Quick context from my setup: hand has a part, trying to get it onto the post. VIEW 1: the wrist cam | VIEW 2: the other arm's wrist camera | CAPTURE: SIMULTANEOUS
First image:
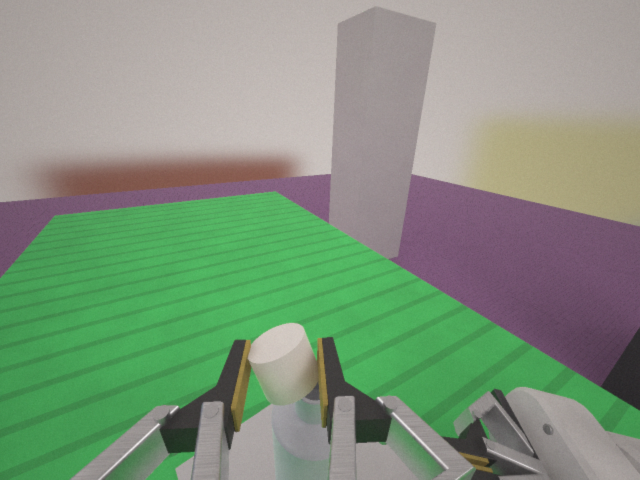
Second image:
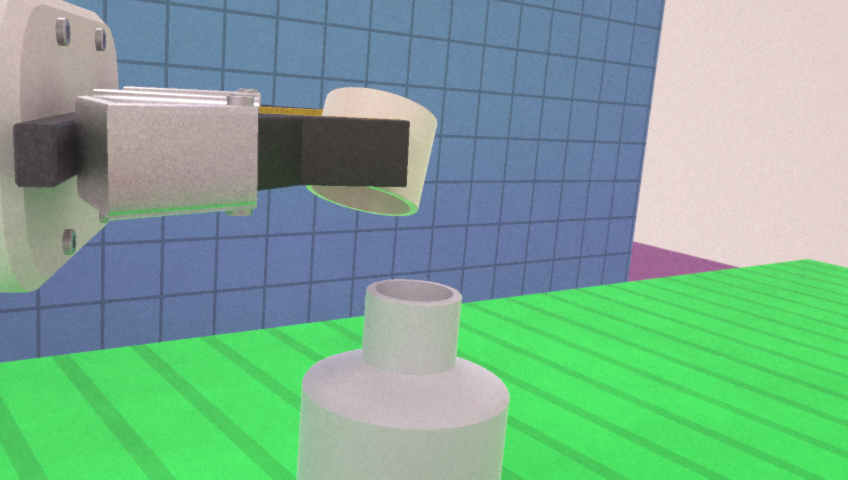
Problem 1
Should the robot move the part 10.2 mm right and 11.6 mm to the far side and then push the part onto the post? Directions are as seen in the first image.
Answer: No. Tilt the part's rear end 20° right and 12° to the near side, pivoting on its lower end. Then make that move, and slide it straight on.
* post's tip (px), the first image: (314, 384)
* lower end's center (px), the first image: (293, 380)
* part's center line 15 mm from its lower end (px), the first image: (280, 352)
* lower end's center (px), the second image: (361, 198)
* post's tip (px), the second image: (414, 290)
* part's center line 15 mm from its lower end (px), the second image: (376, 134)
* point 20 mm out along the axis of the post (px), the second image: (422, 197)
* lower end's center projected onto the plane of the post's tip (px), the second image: (355, 276)
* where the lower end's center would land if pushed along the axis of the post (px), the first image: (293, 407)
